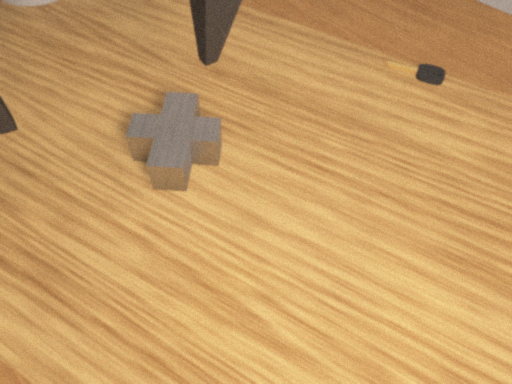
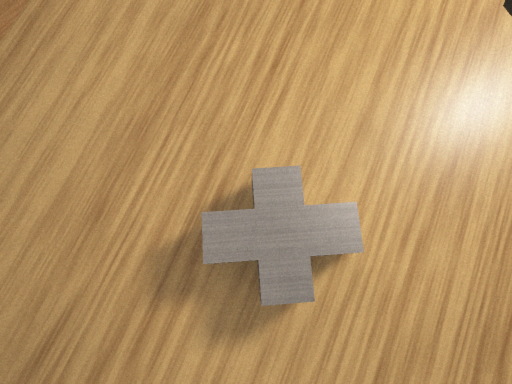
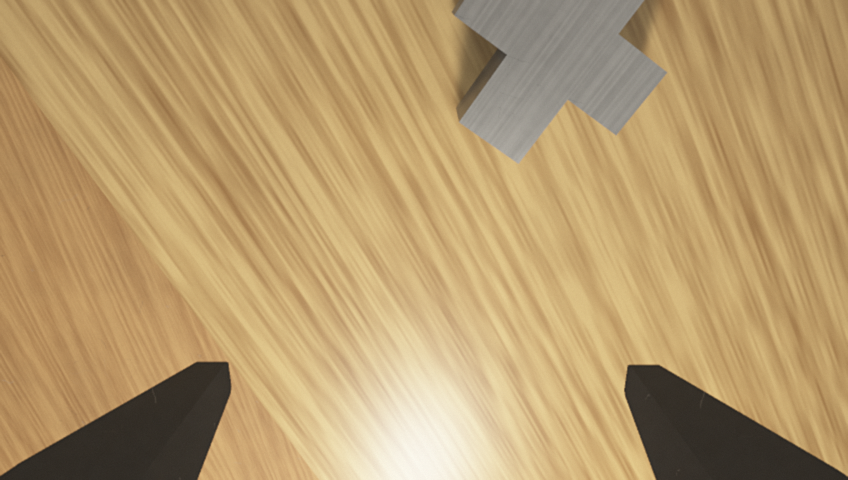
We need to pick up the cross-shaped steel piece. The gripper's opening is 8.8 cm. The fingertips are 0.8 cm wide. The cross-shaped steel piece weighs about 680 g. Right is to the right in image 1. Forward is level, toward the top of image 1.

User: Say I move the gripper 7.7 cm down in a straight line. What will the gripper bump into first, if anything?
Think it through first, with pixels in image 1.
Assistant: Path of the gripper's tip: [116, 91] to [147, 191]
Height above the table: 12.4 cm to 4.7 cm
Nothing is in the way.
Answer: Nothing
